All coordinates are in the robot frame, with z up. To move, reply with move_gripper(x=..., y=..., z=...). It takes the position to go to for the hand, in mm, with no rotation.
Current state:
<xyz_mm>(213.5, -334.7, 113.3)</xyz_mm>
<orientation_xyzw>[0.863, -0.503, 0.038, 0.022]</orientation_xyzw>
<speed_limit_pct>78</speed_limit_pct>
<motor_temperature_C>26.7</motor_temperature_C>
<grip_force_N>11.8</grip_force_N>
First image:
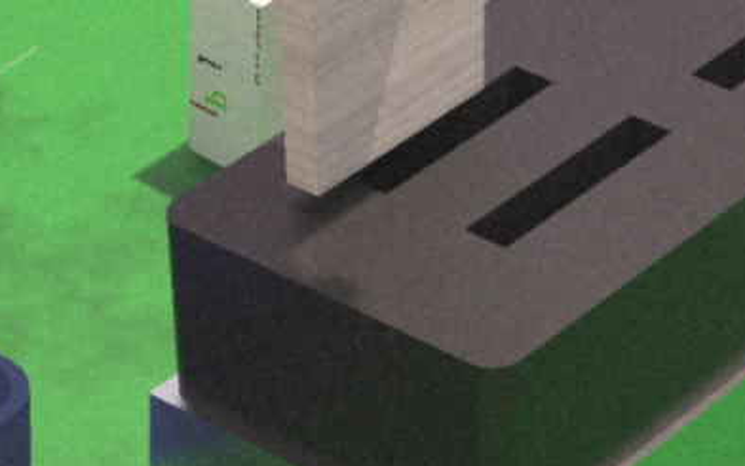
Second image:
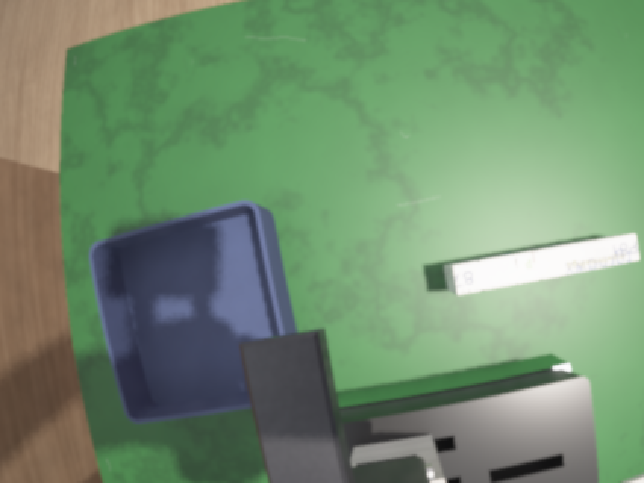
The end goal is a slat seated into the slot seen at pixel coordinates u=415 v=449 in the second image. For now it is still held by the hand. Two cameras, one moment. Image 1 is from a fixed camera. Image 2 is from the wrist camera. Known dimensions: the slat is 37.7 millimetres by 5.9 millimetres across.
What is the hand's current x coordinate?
213.5
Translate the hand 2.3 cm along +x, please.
move_gripper(x=236.5, y=-334.7, z=113.3)
